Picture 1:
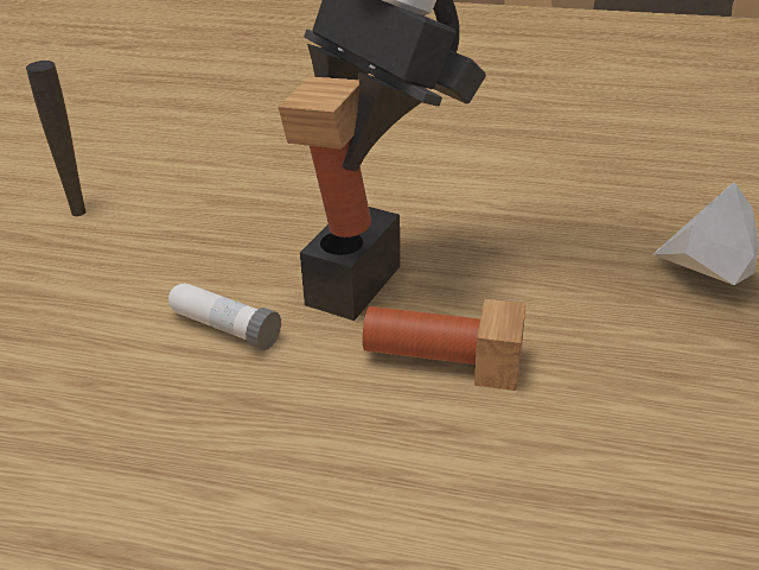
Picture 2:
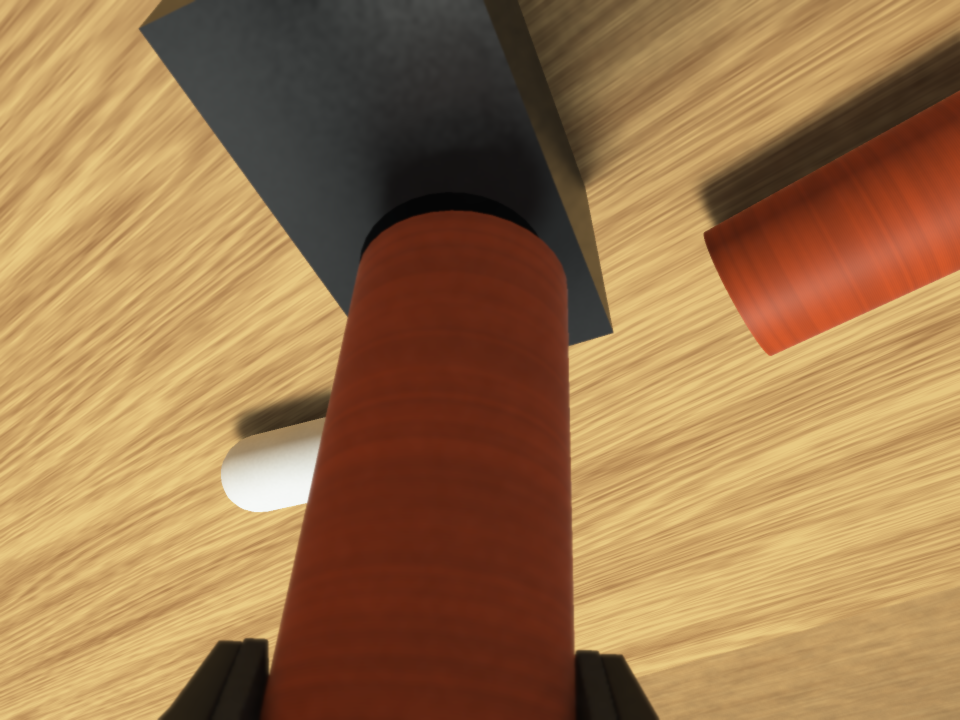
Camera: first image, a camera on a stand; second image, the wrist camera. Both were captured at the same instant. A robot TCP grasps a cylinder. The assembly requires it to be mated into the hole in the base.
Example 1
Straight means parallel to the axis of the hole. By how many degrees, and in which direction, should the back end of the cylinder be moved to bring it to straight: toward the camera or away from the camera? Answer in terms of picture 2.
8°, toward the camera
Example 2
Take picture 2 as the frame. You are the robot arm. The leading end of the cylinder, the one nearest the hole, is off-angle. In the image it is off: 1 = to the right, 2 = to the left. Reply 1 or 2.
1
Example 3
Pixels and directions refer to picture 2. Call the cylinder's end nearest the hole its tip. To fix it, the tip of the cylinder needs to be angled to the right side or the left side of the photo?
It needs to be angled to the left side.
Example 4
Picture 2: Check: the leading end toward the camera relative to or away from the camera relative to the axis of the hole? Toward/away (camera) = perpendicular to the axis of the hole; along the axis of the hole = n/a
toward
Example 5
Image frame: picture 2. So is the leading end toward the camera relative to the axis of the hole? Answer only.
yes
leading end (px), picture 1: (350, 224)
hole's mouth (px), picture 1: (341, 242)
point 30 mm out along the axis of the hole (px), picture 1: (339, 204)
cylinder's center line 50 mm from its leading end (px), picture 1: (336, 160)
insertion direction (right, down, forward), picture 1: [0.02, 0.80, 0.60]
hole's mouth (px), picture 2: (453, 273)
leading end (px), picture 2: (462, 291)
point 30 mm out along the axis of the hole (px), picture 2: (448, 419)
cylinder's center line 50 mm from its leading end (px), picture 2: (425, 669)
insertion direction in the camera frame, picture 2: [0.00, -0.71, 0.71]
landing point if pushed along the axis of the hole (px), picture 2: (463, 237)
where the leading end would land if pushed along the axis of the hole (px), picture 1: (351, 239)
